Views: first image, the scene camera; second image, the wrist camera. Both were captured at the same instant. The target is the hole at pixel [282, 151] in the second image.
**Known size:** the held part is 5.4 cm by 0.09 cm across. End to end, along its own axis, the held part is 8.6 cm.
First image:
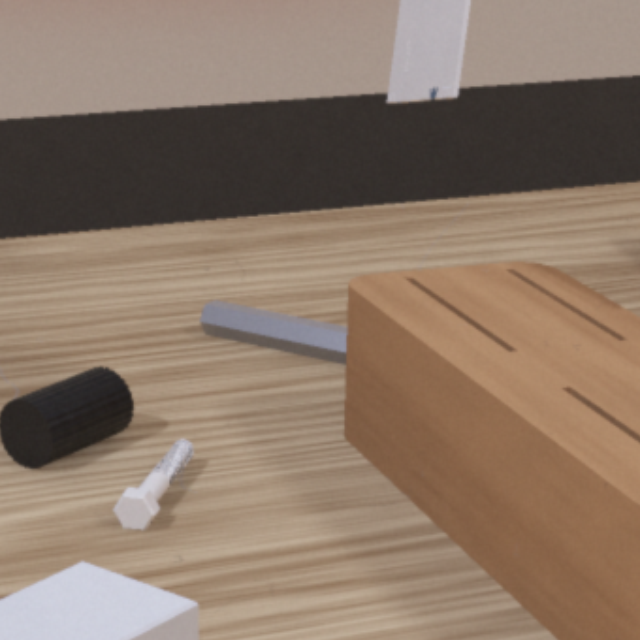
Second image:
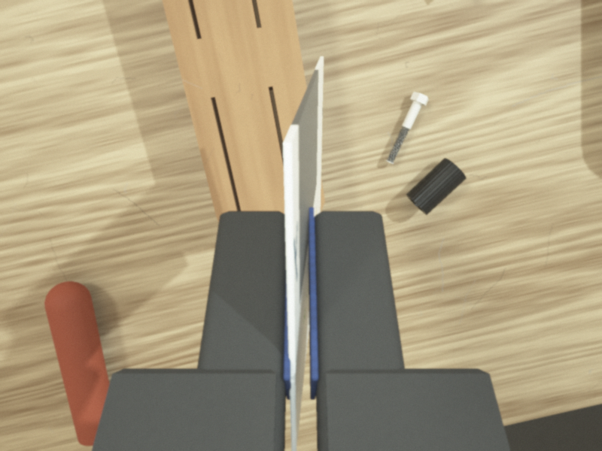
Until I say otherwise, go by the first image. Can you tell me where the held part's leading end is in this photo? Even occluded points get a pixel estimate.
[419, 100]
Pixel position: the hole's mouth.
[457, 312]
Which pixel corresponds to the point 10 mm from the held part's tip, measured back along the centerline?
[426, 50]
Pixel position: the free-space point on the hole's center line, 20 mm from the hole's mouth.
[462, 220]
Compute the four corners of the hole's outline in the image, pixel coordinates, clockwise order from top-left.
[404, 278], [412, 277], [517, 350], [508, 351]
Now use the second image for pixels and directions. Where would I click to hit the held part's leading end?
[320, 145]
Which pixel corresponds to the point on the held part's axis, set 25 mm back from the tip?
[316, 173]
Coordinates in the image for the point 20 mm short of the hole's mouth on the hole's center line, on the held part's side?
[283, 156]
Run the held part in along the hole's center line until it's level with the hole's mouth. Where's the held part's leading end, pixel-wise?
[309, 135]
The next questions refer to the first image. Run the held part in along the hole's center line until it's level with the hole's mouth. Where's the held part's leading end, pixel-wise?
[410, 323]
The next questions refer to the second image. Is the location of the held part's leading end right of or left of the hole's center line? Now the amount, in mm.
11.7 mm right
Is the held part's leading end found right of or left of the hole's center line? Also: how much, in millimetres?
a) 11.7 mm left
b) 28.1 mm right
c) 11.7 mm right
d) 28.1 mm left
c
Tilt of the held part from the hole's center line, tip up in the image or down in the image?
up
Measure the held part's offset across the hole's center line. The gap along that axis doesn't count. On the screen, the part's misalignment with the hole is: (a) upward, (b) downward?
(a) upward
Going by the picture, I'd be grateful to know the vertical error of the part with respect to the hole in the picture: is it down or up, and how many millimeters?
Up, 6.6 mm
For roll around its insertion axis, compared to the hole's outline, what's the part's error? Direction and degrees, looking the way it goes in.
Clockwise 10.0°
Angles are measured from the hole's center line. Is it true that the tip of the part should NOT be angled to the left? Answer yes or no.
no
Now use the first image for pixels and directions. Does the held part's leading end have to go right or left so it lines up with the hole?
right
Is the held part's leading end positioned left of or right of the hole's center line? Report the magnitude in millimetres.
9.8 mm left
